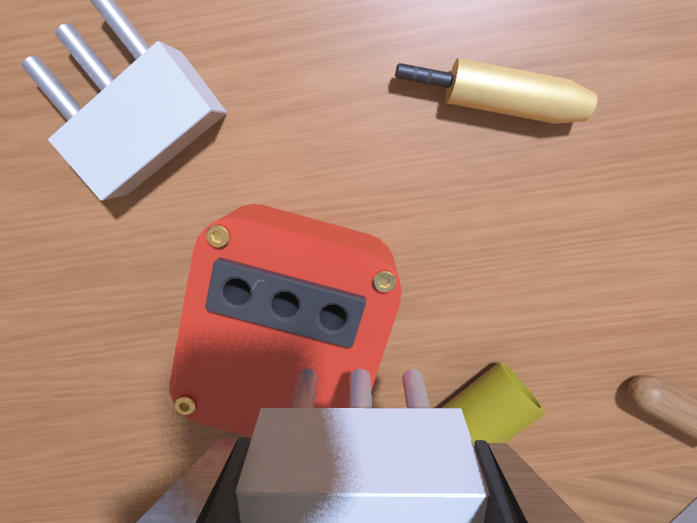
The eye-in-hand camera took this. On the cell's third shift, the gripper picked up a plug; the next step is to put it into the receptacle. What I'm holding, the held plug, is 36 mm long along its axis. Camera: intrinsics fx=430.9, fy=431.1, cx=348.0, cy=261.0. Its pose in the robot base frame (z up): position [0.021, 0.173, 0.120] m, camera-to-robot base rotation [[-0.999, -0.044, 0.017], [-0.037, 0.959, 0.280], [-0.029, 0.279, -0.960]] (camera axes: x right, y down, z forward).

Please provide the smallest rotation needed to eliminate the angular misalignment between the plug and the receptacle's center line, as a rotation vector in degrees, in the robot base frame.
[5, 1, 0]

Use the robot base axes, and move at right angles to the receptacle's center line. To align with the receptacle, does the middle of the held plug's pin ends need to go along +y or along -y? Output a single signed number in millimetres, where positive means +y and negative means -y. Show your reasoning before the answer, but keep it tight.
Move right ≈ -20.6 mm, along [-0.99, 0.16, 0.00]
Move to the far side ≈ -10.1 mm, along [0.16, 0.99, 0.00]
y: -20.6 × 0.16 + -10.1 × 0.99 = -13.3 mm
Answer: -13.3

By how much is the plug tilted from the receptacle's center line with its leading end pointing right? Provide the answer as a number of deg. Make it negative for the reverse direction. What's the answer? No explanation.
-2

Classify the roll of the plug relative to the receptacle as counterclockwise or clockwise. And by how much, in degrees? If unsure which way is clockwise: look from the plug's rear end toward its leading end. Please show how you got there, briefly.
Across its leading end, its midline runs from (298, 377) to (422, 377)
Matched to the receptacle, that would run from (299, 363) to (418, 391)
So it's rolled about 16° counterclockwise
Answer: counterclockwise, 16 deg

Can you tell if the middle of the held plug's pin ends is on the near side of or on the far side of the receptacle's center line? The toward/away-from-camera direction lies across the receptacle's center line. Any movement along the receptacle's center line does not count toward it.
far side

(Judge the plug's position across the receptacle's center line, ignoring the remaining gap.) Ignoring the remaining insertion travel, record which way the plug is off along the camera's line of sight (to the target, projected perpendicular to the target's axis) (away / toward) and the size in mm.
Away, 10.1 mm

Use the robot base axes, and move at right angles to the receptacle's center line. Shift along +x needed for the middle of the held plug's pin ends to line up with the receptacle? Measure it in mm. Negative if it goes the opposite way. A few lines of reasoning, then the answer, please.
Move right ≈ -20.6 mm, along [-0.99, 0.16, 0.00]
Move to the far side ≈ -10.1 mm, along [0.16, 0.99, 0.00]
x: -20.6 × -0.99 + -10.1 × 0.16 = 18.8 mm
Answer: 18.8

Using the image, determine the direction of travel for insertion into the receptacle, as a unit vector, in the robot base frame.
[0.00, 0.00, -1.00]

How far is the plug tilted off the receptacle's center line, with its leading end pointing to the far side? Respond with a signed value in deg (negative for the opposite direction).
-5

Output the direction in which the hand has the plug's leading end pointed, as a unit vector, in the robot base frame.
[0.01, -0.09, -1.00]

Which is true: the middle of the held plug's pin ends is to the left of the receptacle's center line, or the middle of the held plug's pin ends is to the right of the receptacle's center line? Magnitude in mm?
right, 20.6 mm

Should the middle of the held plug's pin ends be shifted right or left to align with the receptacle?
left
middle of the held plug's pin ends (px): (360, 377)
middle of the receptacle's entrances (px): (284, 306)
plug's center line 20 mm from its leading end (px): (360, 443)
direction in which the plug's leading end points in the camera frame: [0.02, -0.36, 0.93]
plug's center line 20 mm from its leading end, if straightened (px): (359, 435)
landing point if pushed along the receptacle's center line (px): (360, 358)
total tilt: 5 deg
